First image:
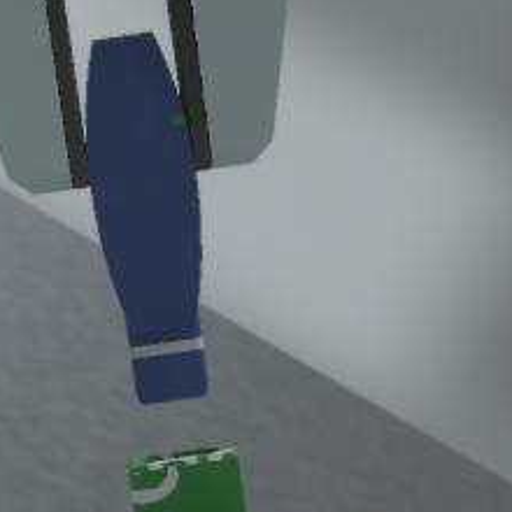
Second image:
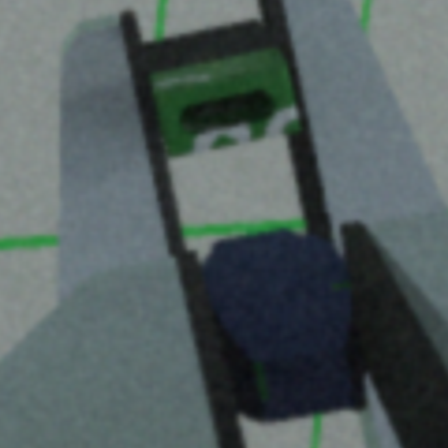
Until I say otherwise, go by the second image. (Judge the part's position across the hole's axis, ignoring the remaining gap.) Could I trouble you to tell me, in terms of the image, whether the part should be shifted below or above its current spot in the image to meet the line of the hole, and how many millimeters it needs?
Above, 8.2 mm
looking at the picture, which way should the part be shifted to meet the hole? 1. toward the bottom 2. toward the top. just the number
2
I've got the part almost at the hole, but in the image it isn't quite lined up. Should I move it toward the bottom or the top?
top
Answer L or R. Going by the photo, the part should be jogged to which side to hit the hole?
L
